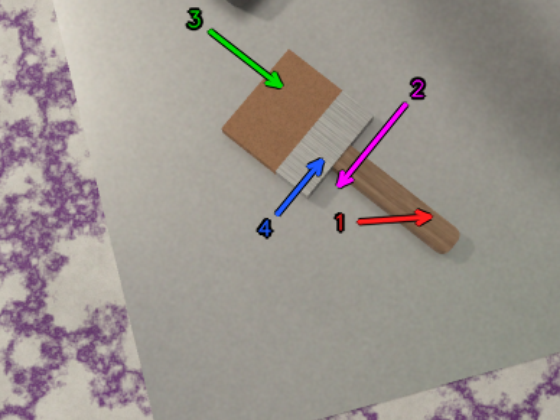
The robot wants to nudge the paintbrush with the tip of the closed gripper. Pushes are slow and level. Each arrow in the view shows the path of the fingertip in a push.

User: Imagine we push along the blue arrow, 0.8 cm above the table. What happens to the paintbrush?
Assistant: It slides along with almost no turn.
